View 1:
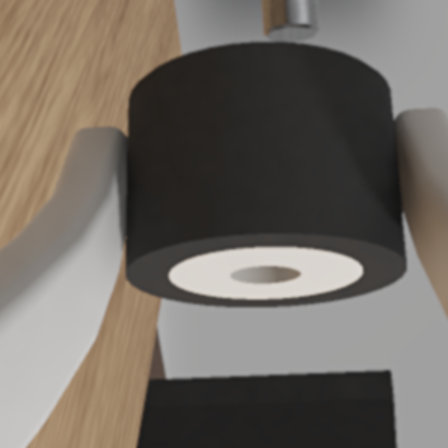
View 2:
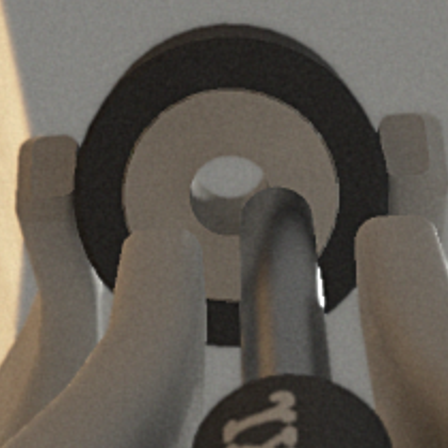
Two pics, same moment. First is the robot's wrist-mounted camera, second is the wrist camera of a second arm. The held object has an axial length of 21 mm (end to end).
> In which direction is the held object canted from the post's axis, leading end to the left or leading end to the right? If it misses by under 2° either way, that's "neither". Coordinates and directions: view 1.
neither
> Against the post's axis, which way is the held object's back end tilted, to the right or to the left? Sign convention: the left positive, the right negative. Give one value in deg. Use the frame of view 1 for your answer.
1
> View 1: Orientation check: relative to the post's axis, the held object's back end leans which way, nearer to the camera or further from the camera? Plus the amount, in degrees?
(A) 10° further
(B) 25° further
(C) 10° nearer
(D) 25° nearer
C
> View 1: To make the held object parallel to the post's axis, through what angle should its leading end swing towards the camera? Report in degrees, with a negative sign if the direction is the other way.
10
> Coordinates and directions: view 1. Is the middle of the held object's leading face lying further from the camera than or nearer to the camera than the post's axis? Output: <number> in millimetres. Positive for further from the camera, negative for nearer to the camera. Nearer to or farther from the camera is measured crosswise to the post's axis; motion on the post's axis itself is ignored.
0
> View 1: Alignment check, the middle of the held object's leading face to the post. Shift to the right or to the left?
right
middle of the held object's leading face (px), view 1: (258, 97)
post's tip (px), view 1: (291, 35)
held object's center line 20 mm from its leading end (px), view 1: (265, 267)
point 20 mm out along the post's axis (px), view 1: (303, 205)
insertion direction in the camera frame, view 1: [-0.04, -0.97, 0.25]
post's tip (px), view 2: (276, 219)
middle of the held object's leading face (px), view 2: (230, 196)
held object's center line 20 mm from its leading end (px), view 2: (229, 163)
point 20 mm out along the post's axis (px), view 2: (272, 146)
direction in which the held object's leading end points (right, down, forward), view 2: [-0.05, 0.16, -0.99]
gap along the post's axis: 7 mm
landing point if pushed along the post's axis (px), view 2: (229, 225)
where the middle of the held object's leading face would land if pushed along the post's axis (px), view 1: (255, 36)
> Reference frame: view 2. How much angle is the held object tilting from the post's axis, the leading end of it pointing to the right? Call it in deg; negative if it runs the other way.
1
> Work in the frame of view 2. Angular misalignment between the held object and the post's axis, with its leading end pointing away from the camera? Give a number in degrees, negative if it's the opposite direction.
-10
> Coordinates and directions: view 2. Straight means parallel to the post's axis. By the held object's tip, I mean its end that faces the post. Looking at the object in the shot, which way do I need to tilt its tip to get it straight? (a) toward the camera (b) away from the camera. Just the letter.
b
